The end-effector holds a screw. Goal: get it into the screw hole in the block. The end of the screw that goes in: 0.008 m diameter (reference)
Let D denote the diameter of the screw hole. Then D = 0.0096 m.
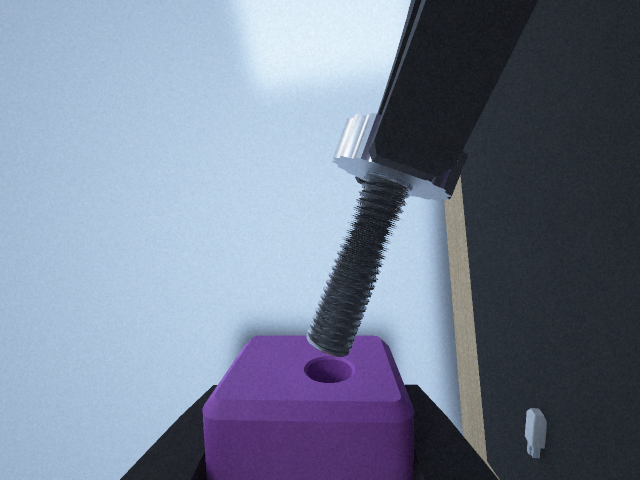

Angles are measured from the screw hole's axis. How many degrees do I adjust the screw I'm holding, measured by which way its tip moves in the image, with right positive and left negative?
21.0°

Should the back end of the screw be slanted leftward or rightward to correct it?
It should be slanted leftward.

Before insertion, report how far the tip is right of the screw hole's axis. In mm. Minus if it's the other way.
0

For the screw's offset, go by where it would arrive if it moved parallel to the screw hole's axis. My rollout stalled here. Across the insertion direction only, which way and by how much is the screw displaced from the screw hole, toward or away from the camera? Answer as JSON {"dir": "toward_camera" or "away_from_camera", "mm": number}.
{"dir": "toward_camera", "mm": 11}

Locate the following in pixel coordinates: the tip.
[327, 344]

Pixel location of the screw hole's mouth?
[329, 368]

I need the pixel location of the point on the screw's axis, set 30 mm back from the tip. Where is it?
[392, 171]

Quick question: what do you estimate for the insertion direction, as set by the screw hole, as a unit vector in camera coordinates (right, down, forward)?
[0.02, 1.00, 0.09]

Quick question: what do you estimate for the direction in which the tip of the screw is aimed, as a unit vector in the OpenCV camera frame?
[-0.34, 0.94, 0.09]

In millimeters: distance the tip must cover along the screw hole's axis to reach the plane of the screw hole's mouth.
10 mm

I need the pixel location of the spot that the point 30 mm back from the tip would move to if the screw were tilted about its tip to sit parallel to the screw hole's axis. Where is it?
[323, 160]

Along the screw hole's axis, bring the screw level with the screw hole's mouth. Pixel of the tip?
[328, 403]
